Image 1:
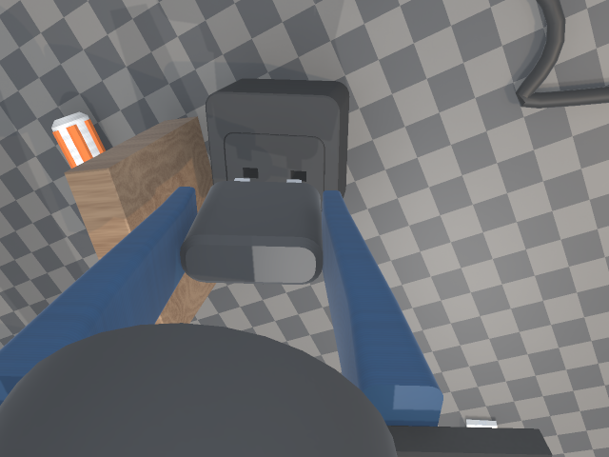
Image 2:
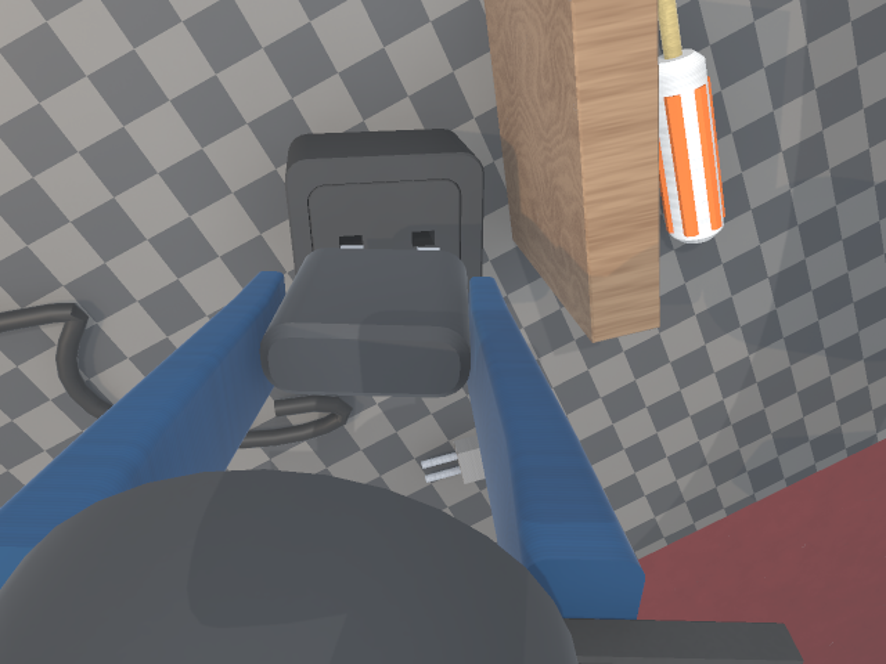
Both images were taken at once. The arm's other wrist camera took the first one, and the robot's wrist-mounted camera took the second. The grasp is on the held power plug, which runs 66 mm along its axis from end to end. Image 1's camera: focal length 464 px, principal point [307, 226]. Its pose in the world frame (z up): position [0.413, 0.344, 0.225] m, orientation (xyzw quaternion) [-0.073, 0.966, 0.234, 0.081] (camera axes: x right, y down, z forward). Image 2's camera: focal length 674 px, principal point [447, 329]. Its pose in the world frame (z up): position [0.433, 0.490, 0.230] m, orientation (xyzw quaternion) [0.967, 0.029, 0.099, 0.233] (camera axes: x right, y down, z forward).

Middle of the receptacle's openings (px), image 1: [274, 174]
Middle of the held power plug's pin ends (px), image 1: [268, 182]
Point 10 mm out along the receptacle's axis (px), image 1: [268, 182]
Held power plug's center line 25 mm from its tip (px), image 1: [263, 207]
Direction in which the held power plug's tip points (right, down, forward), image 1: [0.01, -0.46, 0.89]
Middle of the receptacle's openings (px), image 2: [387, 240]
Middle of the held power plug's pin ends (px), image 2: [390, 252]
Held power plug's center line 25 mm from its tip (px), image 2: [382, 286]
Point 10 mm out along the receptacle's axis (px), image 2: [391, 252]
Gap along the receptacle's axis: 10.1 mm
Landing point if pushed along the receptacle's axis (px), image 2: [387, 240]
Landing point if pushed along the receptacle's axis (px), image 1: [274, 174]
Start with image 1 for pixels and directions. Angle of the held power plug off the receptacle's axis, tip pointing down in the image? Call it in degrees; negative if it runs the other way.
-1
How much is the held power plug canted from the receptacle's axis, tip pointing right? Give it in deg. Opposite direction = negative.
-11
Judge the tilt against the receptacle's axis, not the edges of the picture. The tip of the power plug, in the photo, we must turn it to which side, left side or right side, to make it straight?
right
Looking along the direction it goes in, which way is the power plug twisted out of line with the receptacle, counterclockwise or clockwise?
It's twisted 2° clockwise out of line.
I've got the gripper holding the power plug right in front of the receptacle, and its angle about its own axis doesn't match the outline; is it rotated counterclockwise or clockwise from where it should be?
It's rotated 2° clockwise from where it should be.
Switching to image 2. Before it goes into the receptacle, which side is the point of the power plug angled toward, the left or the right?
It's angled toward the right.
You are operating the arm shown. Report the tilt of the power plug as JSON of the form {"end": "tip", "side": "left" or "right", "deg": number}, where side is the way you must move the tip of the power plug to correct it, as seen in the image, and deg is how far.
{"end": "tip", "side": "left", "deg": 10}
